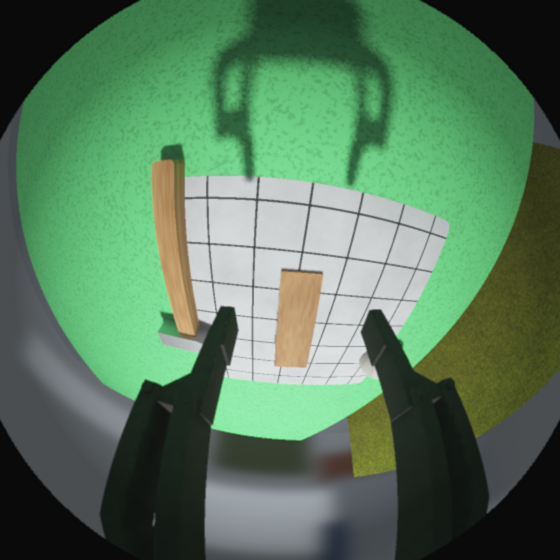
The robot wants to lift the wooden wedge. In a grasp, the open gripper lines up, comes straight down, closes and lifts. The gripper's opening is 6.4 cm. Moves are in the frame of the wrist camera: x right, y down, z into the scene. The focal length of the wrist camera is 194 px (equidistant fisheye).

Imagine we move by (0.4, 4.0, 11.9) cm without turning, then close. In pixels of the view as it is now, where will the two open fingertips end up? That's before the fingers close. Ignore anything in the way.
(265, 332) and (322, 333)

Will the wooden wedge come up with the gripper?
Yes

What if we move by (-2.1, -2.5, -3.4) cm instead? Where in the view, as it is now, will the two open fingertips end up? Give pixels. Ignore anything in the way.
(159, 262) and (351, 266)

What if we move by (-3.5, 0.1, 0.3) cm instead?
(178, 316) and (296, 323)

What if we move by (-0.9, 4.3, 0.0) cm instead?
(225, 391) and (340, 395)

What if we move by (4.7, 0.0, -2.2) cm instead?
(347, 329) and (455, 320)
